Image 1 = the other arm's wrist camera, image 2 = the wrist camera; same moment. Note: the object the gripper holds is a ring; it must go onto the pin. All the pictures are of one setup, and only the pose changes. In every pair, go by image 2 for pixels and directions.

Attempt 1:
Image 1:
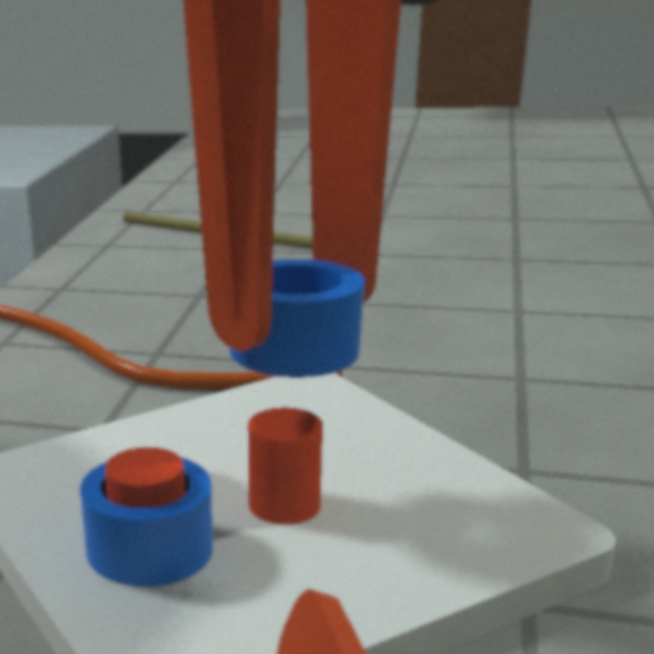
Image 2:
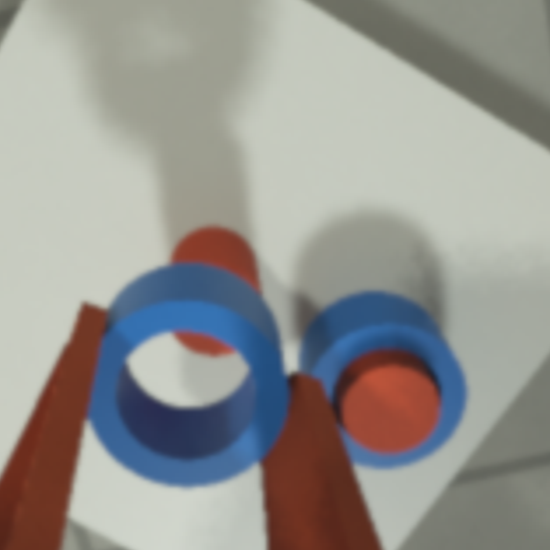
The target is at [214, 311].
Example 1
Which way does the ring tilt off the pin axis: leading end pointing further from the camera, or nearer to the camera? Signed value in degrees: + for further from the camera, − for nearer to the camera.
1

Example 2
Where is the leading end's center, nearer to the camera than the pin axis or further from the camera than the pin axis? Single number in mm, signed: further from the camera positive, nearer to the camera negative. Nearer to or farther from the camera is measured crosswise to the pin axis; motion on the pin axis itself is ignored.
0.0

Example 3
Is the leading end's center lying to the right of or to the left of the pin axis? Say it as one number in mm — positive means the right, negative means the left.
-4.2
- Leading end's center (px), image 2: [189, 349]

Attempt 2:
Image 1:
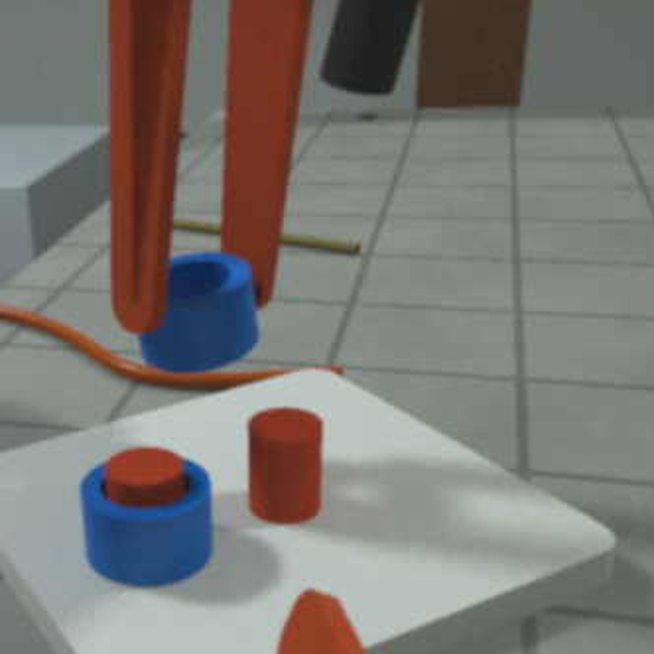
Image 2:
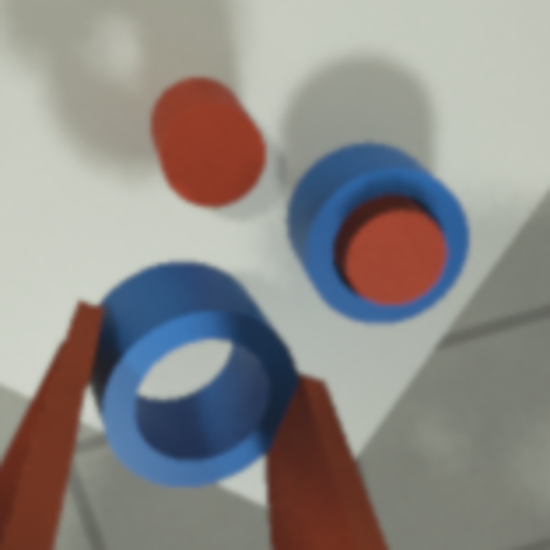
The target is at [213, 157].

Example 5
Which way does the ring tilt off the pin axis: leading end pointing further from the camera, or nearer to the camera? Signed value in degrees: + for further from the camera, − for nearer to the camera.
-6

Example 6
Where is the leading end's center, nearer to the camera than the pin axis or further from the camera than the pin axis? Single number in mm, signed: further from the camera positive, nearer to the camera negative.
23.1

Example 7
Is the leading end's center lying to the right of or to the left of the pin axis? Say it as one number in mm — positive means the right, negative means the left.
-15.3
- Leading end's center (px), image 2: [172, 343]

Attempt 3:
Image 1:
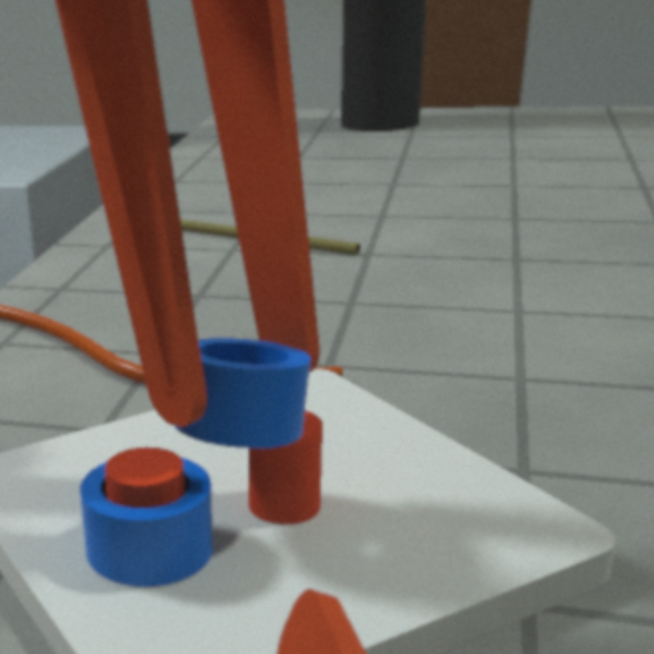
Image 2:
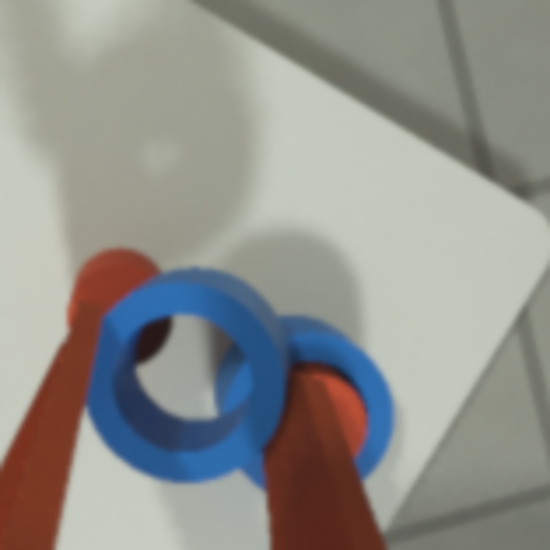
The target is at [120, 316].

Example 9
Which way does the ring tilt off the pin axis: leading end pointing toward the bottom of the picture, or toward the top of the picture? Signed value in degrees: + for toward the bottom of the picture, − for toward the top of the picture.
0

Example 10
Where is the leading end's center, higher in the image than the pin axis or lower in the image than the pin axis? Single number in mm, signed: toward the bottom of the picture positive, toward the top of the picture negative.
6.1

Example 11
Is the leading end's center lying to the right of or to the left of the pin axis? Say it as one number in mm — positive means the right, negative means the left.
12.0
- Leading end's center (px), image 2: [196, 357]

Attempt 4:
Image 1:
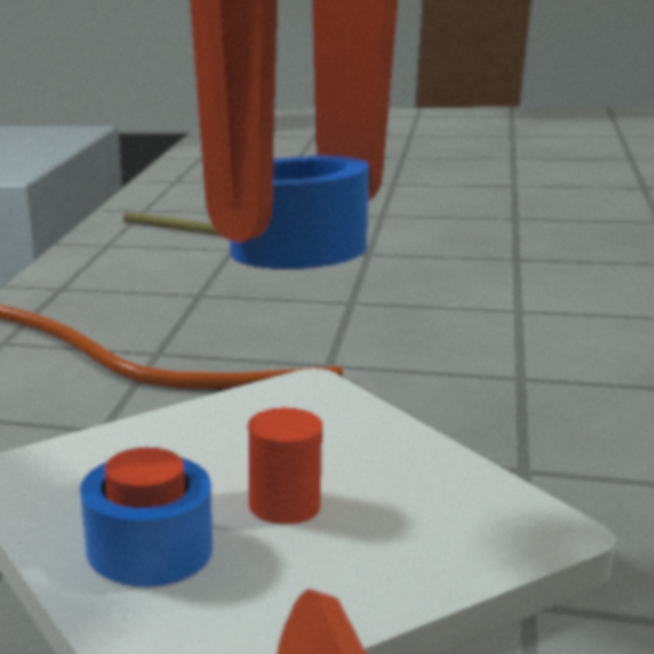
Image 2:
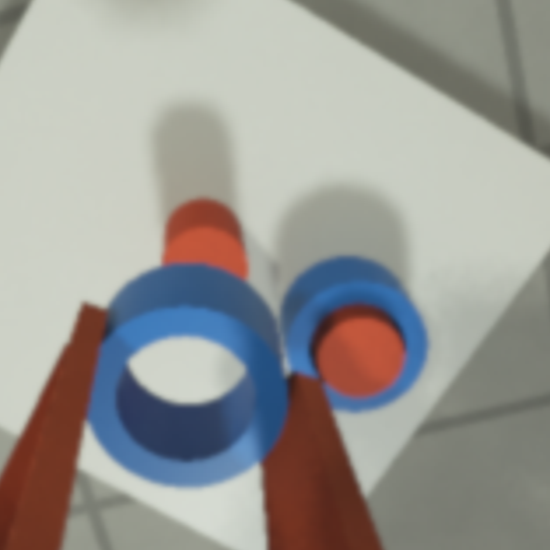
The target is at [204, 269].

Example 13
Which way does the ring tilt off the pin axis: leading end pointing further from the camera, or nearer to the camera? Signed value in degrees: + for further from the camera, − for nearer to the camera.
-3

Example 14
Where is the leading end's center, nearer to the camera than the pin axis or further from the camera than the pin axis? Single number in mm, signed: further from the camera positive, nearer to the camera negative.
-1.1

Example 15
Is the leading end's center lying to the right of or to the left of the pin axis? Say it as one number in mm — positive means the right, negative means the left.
-3.2
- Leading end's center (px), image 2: [188, 347]
